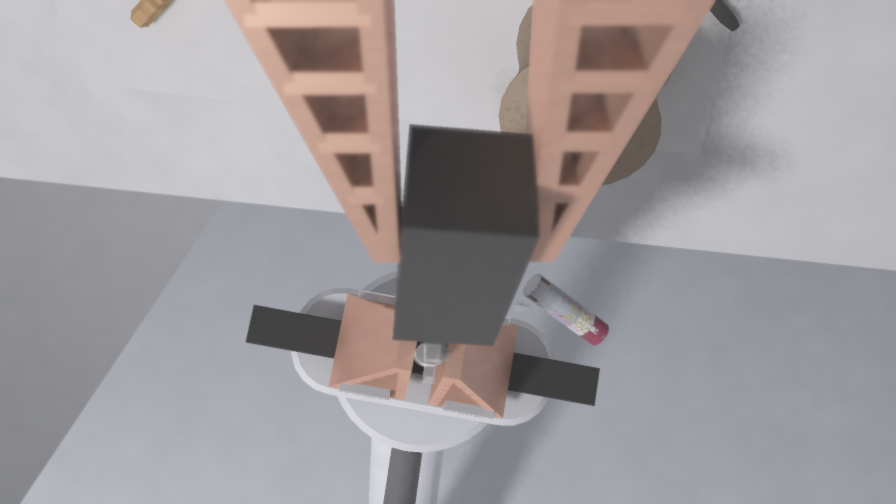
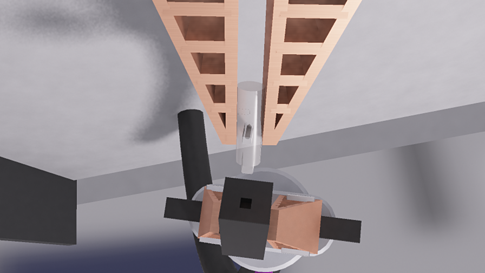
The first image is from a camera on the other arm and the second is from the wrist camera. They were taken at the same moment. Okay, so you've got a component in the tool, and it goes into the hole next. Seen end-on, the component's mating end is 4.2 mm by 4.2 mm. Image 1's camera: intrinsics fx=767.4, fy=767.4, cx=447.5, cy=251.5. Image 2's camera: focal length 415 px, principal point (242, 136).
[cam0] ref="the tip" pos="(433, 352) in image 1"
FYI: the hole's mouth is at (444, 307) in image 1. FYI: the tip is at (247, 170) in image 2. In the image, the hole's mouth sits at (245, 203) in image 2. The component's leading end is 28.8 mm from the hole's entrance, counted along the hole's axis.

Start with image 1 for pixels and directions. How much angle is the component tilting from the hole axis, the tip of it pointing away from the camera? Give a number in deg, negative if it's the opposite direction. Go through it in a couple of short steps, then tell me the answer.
Tip at (433, 352)
30 mm back along its center line: (429, 356)
If it were straight, that would be at (424, 388)
The difference has a component of 31.2 px farther from the camera
At about 3.35 px/mm, that's 31.2 / 3.35 = 9.3 mm
Its back end leans asin(9.3 / 30) = 18° that way, so its tip points closer to the camera
Answer: -18
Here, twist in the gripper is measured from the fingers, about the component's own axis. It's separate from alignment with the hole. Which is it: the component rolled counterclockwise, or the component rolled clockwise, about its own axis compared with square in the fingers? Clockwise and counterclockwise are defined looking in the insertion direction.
clockwise
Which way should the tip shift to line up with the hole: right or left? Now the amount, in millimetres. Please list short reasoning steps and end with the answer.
Tip at (433, 352), hole at (444, 307)
Gap along the axis ≈ 28.8 mm
Pushed straight in, it lands at (443, 306)
Its miss has a component of 1.0 px left
Scale that way ≈ 4.62 px/mm
Offset = 1.0 / 4.62 = 0.2 mm
Answer: right, 0.2 mm
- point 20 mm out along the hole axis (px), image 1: (437, 340)
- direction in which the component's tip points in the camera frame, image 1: [0.06, -0.16, -0.98]
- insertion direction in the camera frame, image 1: [0.10, -0.46, -0.88]
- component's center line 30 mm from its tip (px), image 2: (250, 102)
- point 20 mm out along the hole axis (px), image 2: (246, 181)
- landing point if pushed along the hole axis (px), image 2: (246, 203)
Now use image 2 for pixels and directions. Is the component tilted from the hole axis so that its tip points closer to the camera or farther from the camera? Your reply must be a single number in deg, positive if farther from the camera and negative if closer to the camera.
-18
